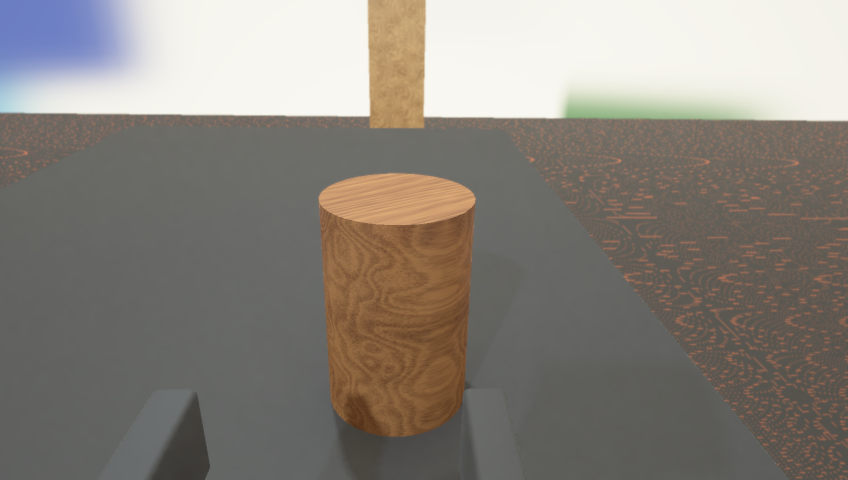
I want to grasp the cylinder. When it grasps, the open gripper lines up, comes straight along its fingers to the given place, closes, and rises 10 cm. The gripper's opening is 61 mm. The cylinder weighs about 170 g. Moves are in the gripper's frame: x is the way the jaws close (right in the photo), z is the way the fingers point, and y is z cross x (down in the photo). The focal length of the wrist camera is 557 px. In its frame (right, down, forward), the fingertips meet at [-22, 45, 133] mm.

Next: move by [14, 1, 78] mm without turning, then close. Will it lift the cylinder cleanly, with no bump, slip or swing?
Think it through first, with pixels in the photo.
Open fingertips: [314, 280] and [479, 281]
Their height above the table: 70 mm
Way in: clear.
The fingers overlap it by 4 mm from their tips.
They meet a corner or a slope.
That's too steep for friction to hold.
Answer: No
